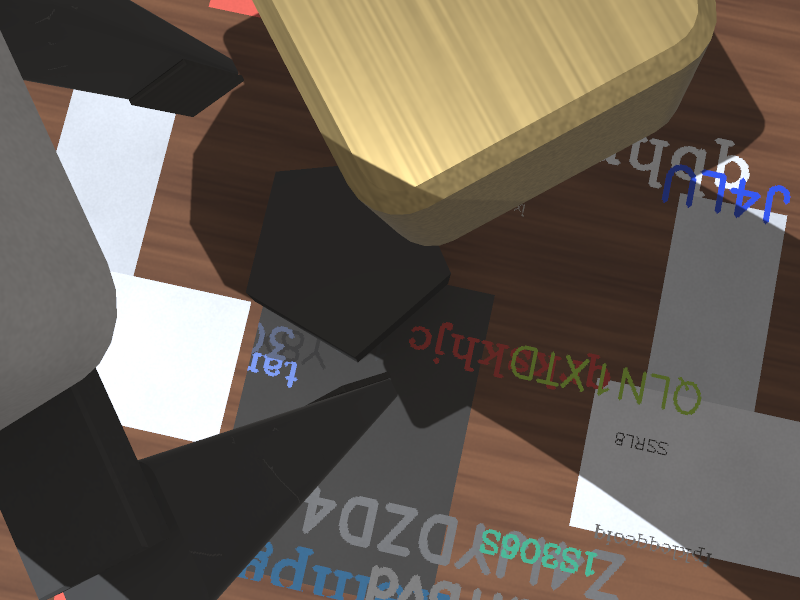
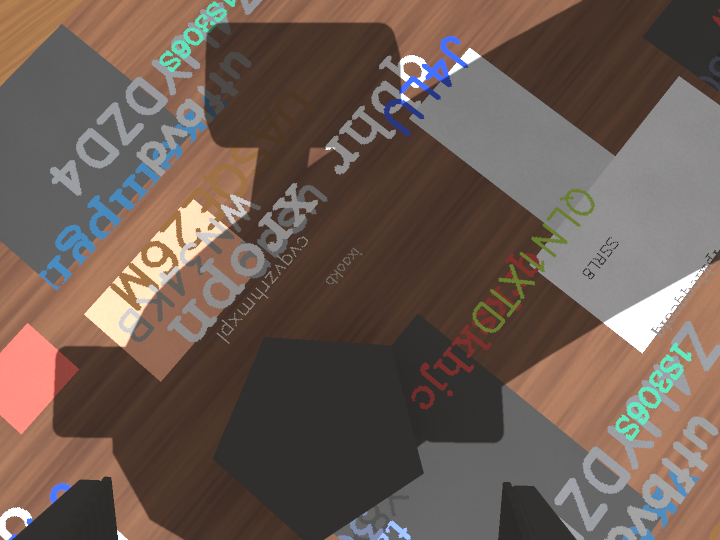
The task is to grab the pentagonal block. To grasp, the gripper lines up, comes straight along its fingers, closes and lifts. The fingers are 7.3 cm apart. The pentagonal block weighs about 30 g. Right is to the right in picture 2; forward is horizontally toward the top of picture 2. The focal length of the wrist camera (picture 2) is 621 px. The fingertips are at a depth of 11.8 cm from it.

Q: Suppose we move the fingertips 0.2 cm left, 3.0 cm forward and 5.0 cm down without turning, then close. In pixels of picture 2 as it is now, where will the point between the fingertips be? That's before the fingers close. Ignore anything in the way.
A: (316, 360)

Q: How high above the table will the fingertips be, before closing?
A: 0.8 cm

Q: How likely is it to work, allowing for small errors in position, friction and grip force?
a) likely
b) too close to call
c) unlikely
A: a
